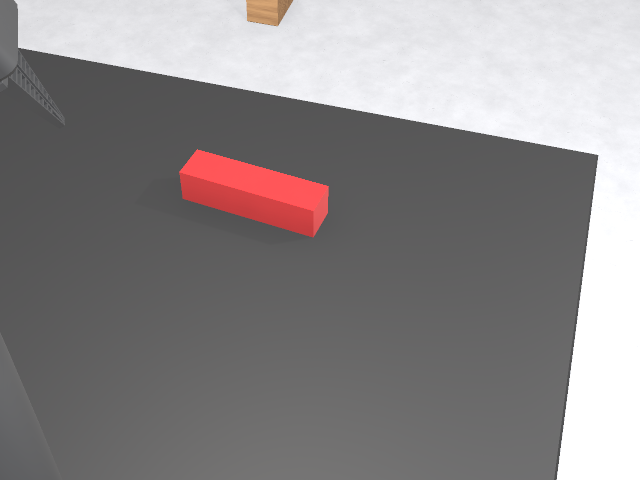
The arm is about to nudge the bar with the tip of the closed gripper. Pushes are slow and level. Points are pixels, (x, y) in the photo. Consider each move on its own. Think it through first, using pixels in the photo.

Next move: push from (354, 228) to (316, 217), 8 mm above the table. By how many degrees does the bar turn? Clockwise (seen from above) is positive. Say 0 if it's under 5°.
Center of mass: (254, 192)
The line of the push goes through the center of mass.
That leaves almost no lever to turn it.
Answer: 0

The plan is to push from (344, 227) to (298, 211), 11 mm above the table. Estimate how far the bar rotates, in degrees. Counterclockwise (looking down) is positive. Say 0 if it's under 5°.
Center of mass: (254, 192)
The line of the push goes through the center of mass.
That leaves almost no lever to turn it.
Answer: 0

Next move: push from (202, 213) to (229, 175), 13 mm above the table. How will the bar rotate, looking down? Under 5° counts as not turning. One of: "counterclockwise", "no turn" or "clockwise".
Center of mass: (254, 192)
Looking along the push, its line passes 31 mm left of the center of mass.
Pushing on the left turns it clockwise.
Answer: clockwise
